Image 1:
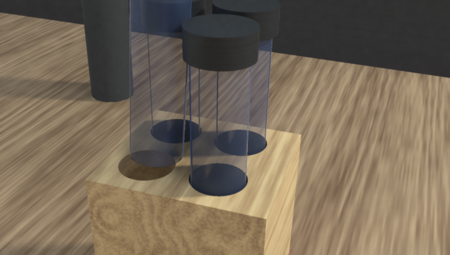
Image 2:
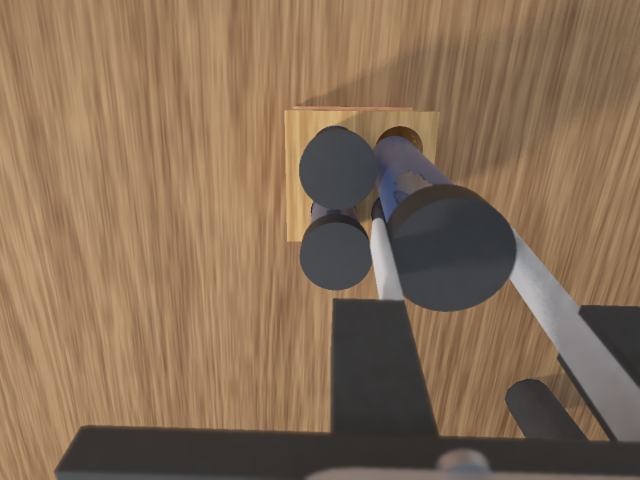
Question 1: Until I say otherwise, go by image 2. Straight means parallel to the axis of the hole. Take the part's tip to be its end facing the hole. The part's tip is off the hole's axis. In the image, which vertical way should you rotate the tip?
Down
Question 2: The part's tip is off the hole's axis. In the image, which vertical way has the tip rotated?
Up
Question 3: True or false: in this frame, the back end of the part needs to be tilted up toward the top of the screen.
True
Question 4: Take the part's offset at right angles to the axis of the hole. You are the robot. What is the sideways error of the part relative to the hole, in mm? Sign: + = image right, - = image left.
-3 mm
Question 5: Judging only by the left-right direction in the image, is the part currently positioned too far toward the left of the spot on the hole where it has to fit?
Yes
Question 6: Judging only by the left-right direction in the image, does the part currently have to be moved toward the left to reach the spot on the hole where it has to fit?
No
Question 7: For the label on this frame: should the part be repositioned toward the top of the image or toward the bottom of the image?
Top
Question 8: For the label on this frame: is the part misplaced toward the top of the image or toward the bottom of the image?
Bottom
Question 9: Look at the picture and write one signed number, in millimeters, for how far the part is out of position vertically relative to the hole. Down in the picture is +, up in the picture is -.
+4 mm
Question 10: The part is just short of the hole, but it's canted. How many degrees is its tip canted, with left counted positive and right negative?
-3°
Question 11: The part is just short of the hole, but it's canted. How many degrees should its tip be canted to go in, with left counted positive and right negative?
+3°
